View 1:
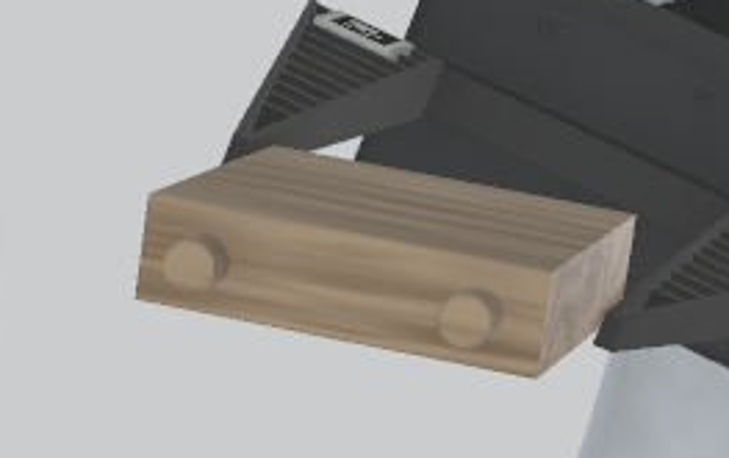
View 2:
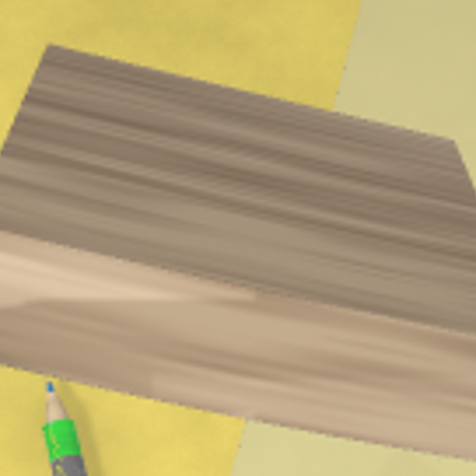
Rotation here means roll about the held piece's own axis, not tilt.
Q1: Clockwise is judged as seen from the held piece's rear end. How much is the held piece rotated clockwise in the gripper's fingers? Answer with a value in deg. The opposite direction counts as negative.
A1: 14.5

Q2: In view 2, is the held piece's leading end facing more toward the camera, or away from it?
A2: away

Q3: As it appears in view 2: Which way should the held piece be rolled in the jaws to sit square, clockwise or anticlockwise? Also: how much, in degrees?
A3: anticlockwise, 14.5 degrees

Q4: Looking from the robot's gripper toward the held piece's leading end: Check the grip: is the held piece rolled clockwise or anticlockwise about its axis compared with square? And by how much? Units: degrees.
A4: clockwise, 14.5 degrees
